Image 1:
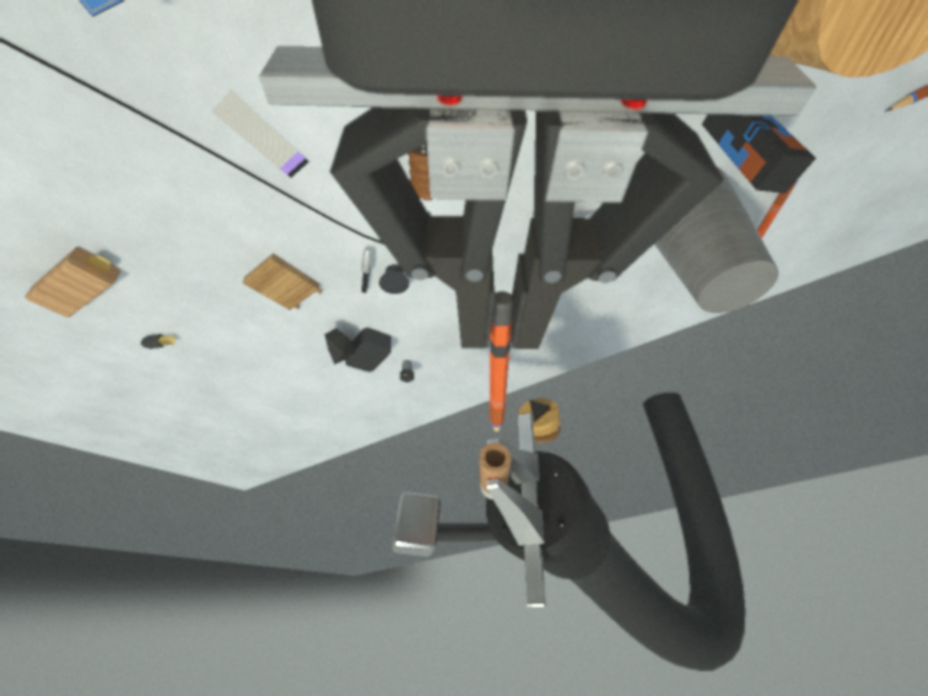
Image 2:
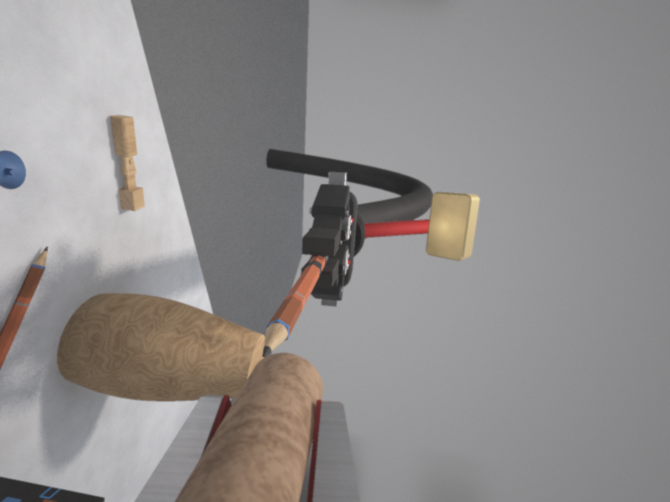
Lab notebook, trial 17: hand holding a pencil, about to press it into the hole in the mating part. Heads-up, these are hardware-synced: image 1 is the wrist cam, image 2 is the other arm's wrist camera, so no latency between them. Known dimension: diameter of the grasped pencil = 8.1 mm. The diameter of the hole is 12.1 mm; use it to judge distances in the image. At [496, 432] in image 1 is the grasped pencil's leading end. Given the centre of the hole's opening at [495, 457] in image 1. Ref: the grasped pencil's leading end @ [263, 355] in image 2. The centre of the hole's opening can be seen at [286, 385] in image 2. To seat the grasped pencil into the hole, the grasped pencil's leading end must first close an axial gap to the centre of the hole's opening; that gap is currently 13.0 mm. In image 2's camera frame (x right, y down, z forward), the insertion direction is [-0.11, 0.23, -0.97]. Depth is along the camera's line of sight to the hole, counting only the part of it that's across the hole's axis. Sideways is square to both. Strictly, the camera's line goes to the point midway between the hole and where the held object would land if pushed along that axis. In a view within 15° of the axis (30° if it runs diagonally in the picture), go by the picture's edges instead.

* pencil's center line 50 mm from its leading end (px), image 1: [498, 389]
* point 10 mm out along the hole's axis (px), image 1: [495, 451]
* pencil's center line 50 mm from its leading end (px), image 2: [299, 293]
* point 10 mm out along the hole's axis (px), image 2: [295, 362]
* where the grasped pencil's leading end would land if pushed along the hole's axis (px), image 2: [247, 383]
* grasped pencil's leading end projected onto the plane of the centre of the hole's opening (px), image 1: [496, 440]
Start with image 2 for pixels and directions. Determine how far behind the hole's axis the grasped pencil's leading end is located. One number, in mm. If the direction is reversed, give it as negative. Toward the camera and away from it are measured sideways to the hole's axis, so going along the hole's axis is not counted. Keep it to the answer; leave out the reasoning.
5
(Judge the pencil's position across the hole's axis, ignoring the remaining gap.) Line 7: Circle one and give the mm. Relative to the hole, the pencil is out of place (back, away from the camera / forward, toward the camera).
Back, away from the camera, 5 mm
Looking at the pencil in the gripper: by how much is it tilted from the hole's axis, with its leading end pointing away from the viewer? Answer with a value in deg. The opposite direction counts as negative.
0
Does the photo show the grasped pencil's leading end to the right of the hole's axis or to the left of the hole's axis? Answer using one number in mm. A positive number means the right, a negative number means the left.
-9
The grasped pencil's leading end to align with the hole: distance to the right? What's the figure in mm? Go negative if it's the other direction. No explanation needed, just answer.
9
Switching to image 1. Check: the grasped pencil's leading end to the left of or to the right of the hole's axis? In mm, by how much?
0 mm
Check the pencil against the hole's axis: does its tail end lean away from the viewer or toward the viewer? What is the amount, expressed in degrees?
0 deg
